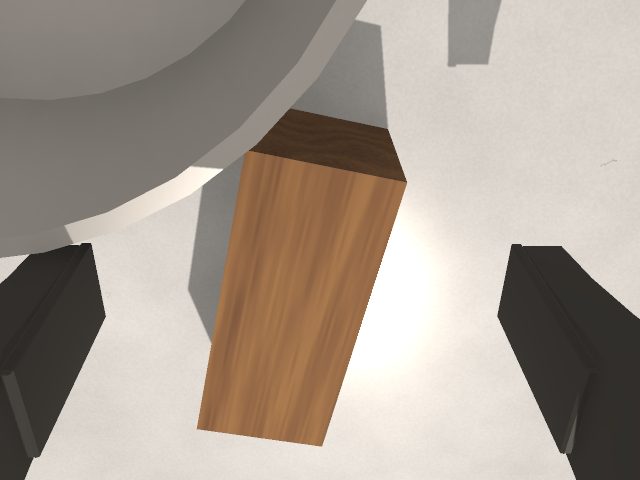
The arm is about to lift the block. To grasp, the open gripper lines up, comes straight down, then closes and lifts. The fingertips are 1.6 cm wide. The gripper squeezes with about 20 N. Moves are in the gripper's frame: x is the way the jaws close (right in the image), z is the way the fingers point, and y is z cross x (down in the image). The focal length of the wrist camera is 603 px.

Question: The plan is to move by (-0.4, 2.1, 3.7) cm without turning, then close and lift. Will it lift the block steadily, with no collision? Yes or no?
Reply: Yes

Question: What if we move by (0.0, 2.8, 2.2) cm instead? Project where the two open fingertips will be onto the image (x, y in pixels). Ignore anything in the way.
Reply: (147, 329) and (456, 328)

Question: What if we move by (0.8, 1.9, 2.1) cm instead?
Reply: (177, 297) and (497, 297)
